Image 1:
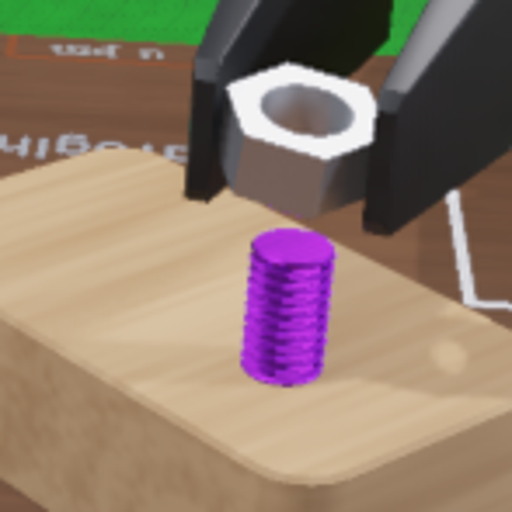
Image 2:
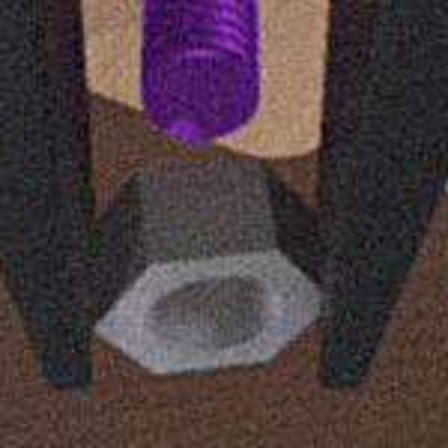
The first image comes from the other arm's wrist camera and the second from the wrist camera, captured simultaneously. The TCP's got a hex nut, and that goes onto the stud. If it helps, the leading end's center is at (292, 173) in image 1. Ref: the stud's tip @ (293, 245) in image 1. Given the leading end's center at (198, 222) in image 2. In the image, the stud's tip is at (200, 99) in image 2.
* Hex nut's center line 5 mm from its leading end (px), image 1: (301, 136)
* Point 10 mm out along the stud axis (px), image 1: (301, 166)
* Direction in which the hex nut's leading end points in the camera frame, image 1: [-0.09, 0.76, 0.65]
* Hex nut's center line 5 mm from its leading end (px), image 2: (206, 276)
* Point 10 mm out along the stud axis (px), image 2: (200, 193)
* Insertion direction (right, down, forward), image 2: [0.00, -0.87, 0.48]
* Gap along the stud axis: 10.3 mm
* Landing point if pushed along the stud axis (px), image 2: (198, 125)
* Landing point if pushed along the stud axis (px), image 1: (285, 255)
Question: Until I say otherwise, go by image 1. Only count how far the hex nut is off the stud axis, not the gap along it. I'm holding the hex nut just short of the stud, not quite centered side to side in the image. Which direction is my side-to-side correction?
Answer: Rightward.
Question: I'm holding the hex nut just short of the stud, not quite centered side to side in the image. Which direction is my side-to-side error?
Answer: Leftward.
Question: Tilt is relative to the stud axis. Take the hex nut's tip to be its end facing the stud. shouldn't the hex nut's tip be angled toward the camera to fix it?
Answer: yes
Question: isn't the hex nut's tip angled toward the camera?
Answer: no
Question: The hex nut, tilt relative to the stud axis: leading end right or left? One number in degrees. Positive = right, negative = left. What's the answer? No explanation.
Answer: -6
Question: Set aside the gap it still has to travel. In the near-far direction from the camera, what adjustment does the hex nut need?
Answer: Move it farther from the camera.
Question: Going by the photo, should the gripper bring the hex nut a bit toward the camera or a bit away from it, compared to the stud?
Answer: A bit away from the camera, 2.8 mm.
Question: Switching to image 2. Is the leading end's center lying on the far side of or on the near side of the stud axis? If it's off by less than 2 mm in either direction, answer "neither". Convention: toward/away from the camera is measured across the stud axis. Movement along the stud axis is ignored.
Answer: Far side
